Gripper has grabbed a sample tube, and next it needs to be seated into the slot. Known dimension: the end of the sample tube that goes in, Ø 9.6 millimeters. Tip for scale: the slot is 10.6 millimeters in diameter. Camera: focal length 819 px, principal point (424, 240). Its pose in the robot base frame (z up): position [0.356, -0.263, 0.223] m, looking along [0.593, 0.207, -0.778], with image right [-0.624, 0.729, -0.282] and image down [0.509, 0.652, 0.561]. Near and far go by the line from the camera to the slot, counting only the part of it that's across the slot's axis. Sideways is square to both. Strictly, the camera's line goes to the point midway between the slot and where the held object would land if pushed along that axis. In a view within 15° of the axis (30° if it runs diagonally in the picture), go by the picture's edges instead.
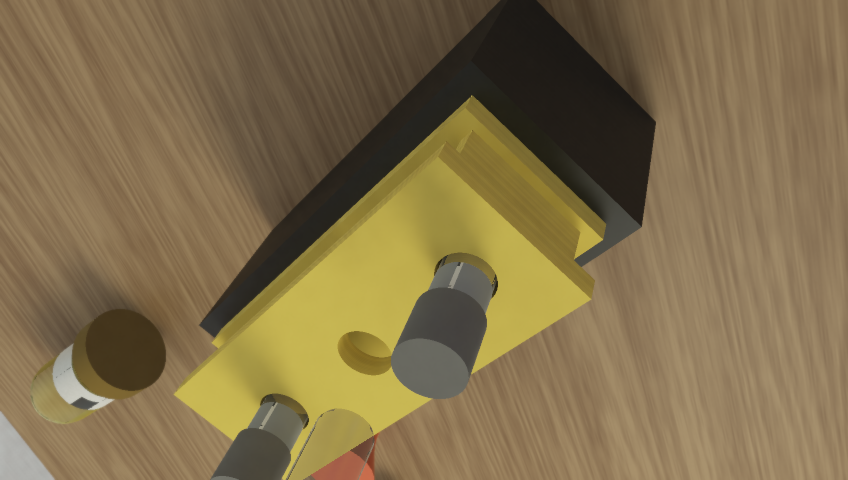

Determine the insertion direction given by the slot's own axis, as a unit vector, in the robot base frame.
[0.00, 0.00, -1.00]
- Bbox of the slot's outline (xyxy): [337, 331, 392, 375]
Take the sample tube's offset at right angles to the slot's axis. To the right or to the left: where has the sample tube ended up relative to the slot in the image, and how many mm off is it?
To the right, 2.9 mm
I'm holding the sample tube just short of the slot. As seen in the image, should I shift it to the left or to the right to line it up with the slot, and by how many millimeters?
To the left, 2.9 mm
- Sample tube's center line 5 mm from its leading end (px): (335, 453)
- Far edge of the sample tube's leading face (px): (339, 444)
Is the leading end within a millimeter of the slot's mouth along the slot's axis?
No
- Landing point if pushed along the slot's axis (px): (393, 332)
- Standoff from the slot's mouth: 0.0229 m
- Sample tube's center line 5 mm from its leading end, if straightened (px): (335, 453)
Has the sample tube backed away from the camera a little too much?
No
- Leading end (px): (347, 428)
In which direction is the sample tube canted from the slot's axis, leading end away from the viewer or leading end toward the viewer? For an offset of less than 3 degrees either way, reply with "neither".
neither
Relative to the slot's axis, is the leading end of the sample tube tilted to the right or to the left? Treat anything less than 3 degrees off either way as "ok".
ok
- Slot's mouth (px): (364, 353)
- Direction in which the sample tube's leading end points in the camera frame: [0.28, -0.56, 0.78]
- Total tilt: 0.3 degrees
